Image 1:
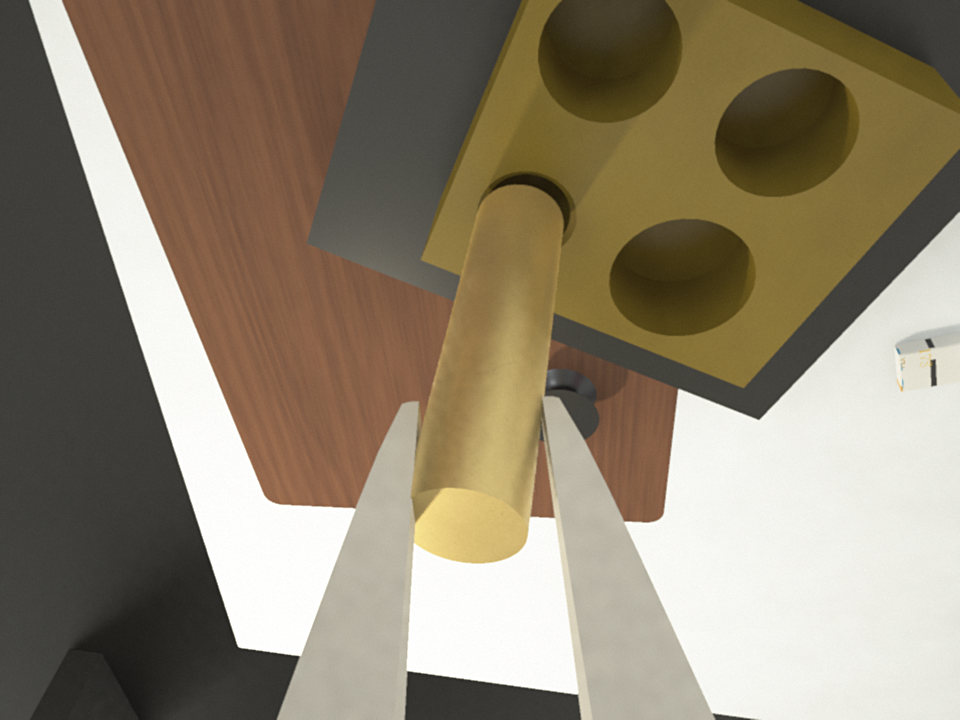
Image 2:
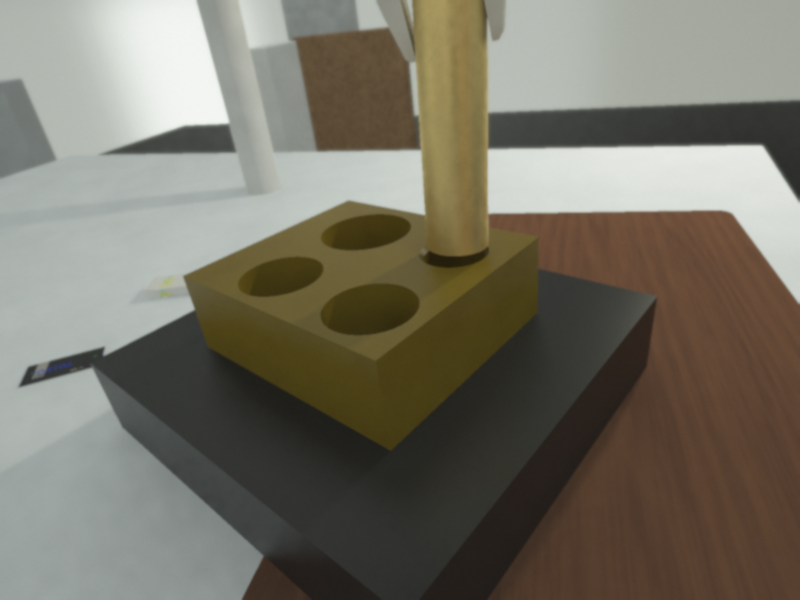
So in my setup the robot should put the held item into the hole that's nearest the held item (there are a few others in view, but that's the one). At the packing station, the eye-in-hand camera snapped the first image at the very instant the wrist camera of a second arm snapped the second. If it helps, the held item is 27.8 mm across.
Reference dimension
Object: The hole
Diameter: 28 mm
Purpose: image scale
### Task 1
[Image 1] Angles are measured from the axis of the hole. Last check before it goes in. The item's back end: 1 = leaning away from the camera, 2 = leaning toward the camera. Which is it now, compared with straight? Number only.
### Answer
1

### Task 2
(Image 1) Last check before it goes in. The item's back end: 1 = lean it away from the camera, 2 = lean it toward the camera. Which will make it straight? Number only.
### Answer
2

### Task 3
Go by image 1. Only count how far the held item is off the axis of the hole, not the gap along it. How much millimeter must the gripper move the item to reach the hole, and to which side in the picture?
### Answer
1.9 mm to the right

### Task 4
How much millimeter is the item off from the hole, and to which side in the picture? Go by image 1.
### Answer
1.9 mm to the left

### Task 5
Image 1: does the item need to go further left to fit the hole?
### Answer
no
